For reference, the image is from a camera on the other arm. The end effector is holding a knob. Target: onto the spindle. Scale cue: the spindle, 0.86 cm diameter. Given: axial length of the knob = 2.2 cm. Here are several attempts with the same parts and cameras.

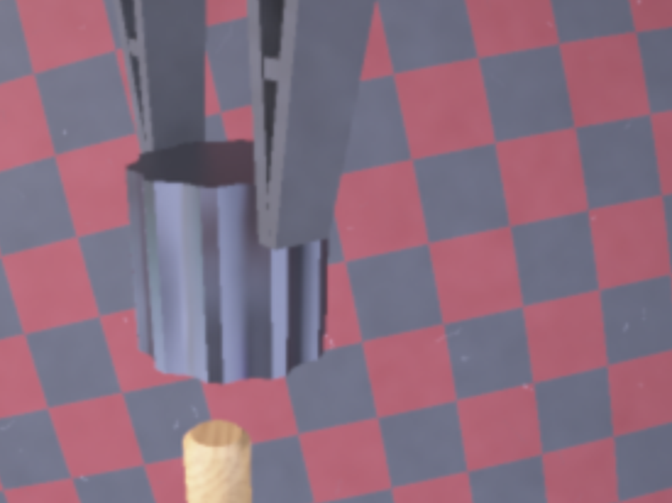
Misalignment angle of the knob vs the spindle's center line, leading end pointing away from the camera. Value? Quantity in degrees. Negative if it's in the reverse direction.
0
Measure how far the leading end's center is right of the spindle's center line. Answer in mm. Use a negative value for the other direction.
+2.5
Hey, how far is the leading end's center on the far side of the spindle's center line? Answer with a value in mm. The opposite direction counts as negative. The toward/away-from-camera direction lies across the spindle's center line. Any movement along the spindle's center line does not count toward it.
+1.4
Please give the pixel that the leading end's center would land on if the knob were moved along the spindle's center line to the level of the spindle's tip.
x=235, y=427
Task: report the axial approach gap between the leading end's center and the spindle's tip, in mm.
12.7

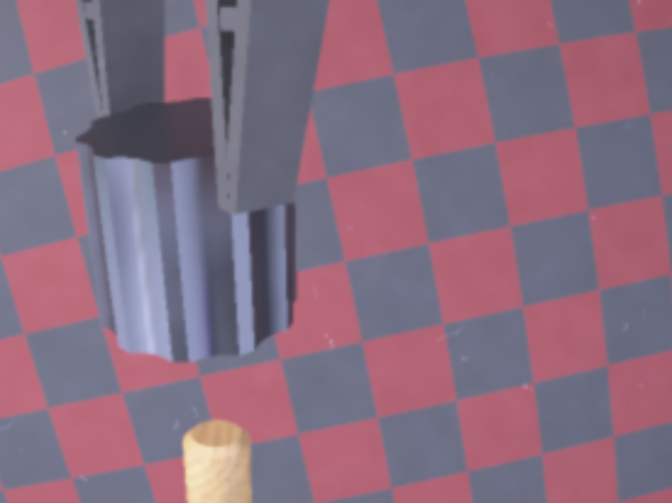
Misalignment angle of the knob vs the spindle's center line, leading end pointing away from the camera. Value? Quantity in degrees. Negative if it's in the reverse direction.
+6
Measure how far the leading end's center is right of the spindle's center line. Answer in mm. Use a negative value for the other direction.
-1.4
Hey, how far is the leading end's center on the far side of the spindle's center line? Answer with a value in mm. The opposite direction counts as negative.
-0.8
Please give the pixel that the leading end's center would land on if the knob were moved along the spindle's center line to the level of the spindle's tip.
x=205, y=437
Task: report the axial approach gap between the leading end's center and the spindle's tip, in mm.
17.8

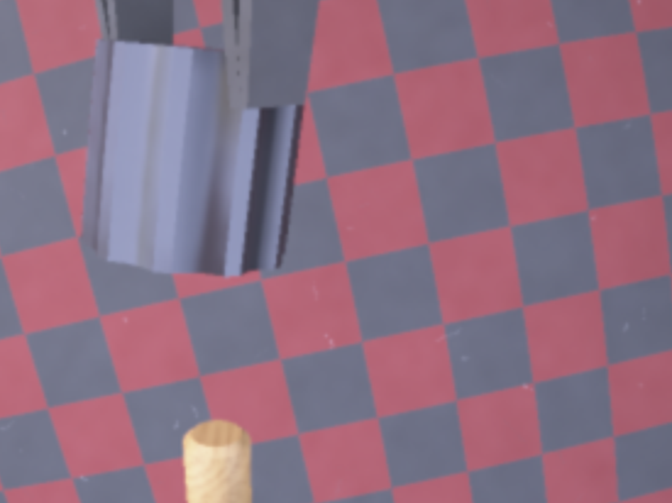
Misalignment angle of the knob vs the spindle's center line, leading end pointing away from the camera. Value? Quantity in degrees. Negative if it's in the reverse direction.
-5
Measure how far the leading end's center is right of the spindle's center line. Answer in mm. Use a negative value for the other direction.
-2.9
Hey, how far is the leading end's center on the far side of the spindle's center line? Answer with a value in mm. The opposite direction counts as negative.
-1.9
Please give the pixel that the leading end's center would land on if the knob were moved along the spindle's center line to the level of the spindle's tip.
x=194, y=442
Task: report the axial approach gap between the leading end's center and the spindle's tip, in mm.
26.0

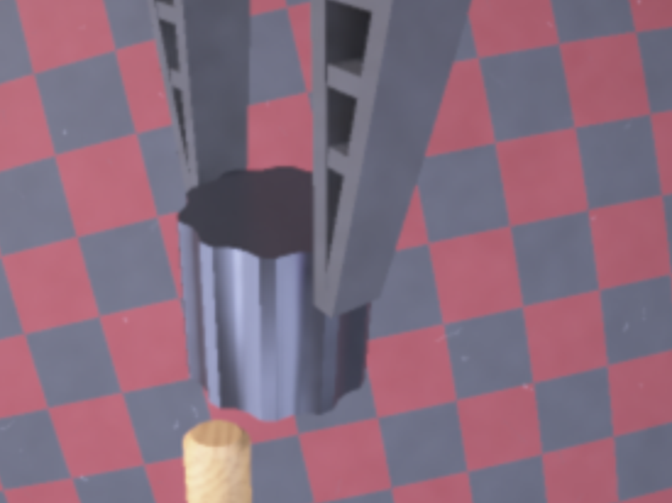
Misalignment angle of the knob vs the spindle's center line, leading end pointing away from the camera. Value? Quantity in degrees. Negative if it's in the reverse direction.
+11
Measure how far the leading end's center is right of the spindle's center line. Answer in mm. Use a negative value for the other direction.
+8.1
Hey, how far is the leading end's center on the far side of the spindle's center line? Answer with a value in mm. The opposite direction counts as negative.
+5.0
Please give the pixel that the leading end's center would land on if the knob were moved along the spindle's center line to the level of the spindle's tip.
x=277, y=412
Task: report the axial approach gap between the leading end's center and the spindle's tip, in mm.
7.6

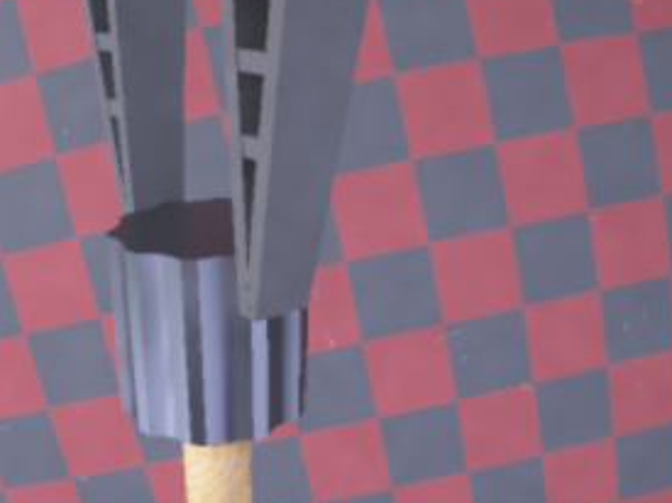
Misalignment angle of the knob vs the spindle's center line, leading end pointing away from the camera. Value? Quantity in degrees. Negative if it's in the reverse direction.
0
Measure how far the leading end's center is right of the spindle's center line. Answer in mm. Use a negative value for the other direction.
0.0
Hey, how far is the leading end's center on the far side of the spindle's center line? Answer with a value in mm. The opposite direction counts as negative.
0.0
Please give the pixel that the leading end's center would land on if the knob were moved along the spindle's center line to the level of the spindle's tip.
x=216, y=433
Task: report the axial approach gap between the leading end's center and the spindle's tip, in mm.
5.5
